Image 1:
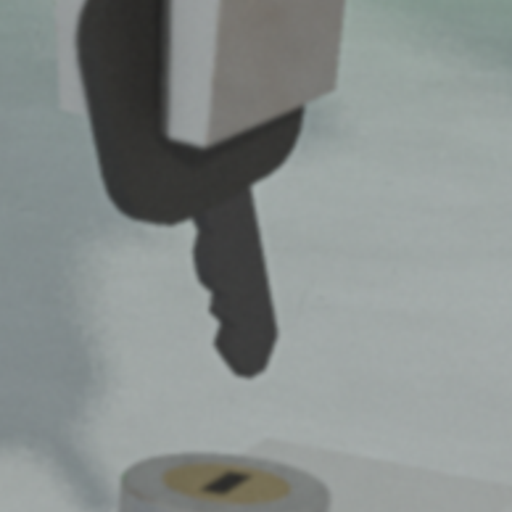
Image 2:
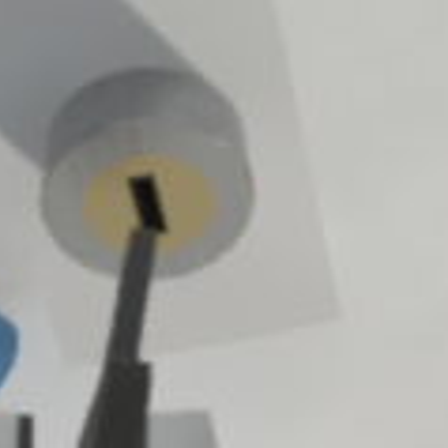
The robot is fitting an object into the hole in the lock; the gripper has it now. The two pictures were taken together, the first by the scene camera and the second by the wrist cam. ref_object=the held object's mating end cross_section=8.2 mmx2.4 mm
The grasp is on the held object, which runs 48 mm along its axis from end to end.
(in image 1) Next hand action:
Swing the object's back end 15 degrees right and 10 degrees away from the camera, pivoting on its leading end. Twist it 22 degrees counterclockwise, as seen from its back end. Shift the object 1.5 mm left and 3.9 mm towards the camera. Then slide it straight in.
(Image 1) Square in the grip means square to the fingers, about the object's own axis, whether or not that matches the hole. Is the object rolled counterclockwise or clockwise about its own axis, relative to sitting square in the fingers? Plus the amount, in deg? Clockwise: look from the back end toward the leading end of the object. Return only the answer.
clockwise, 8 degrees
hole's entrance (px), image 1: [226, 483]
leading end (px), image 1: [250, 373]
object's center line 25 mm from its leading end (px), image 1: [210, 159]
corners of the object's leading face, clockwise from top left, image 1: [234, 375], [250, 366], [266, 370], [250, 379]
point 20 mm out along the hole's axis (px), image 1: [242, 305]
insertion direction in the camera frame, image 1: [-0.08, 0.94, 0.32]
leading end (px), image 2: [141, 235]
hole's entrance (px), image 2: [148, 205]
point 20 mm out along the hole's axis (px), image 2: [151, 314]
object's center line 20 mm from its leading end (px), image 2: [113, 395]
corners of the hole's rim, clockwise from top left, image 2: [126, 177], [153, 172], [169, 232], [142, 237]
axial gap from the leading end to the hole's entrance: 11.6 mm
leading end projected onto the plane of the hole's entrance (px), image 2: [140, 176]
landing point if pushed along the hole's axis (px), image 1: [241, 474]
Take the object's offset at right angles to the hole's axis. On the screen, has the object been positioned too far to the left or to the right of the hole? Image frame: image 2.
It has been positioned too far to the left.
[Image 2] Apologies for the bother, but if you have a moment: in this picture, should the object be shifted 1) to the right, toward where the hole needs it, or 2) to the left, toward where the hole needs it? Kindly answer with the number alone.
1
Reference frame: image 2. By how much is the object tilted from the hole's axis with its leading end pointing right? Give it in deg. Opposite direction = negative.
8
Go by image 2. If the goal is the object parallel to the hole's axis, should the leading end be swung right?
no
